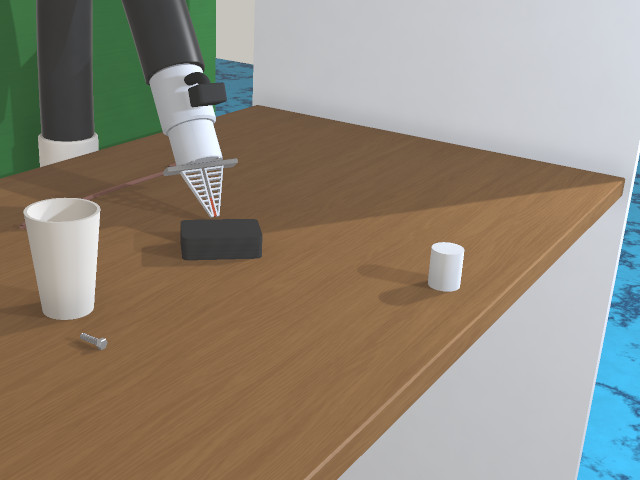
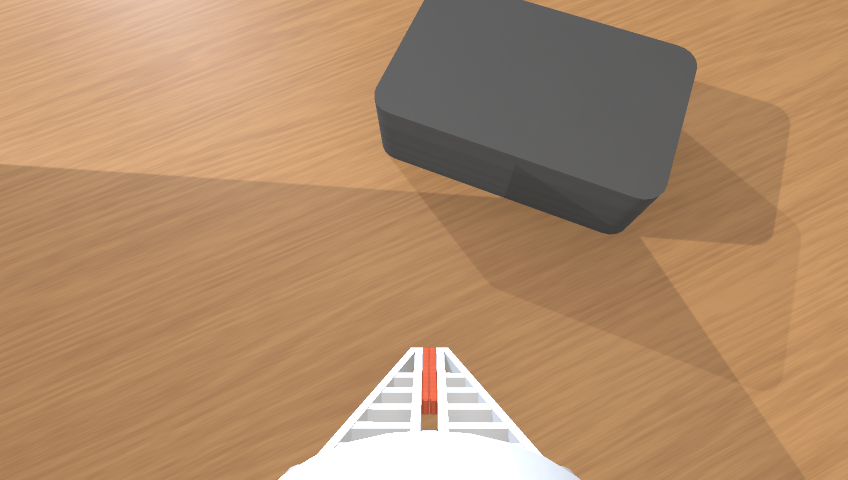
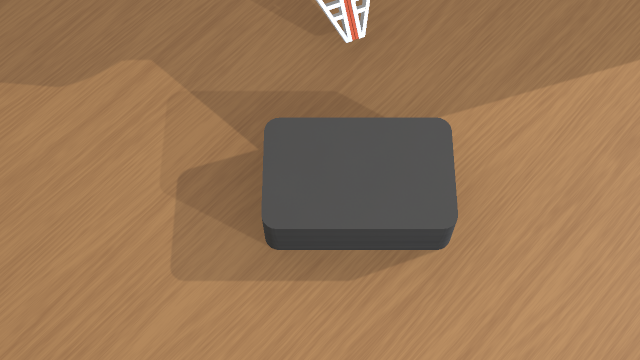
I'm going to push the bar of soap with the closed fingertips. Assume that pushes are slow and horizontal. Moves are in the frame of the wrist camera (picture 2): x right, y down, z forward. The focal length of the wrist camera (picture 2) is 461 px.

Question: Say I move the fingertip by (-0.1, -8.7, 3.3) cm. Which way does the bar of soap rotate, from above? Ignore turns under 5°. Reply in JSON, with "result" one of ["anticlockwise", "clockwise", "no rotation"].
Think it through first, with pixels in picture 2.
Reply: The push goes from (429, 354) to (424, 90).
In picture 2, it goes mostly up.
The center of mass is at (528, 104). Projected to the push's height, it's at (525, 115).
The push's line passes left of the center of mass.
Pushing up, left of the center of mass, turns it clockwise.
Answer: {"result": "clockwise"}

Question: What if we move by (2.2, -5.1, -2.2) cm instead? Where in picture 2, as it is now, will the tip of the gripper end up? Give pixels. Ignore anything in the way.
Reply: (520, 163)
